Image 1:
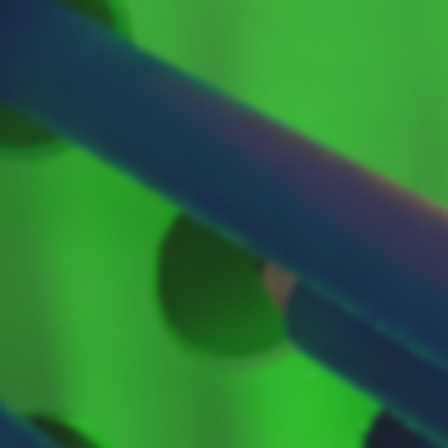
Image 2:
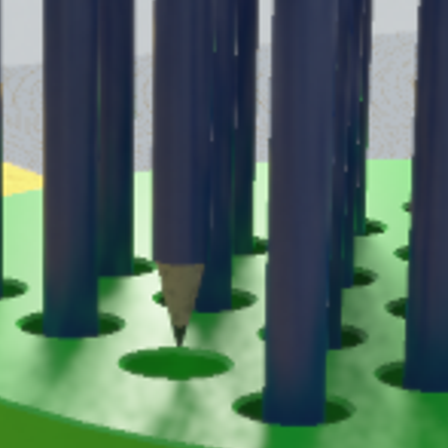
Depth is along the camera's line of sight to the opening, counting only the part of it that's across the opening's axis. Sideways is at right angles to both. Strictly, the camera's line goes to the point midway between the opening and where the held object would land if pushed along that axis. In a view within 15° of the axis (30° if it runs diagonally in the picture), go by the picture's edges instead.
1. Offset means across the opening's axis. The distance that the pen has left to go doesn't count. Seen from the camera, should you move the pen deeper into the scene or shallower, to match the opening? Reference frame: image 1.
Deeper

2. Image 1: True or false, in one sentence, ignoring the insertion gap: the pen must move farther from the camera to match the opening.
True, it must move farther from the camera.

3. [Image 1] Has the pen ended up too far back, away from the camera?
No

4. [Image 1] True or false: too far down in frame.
False
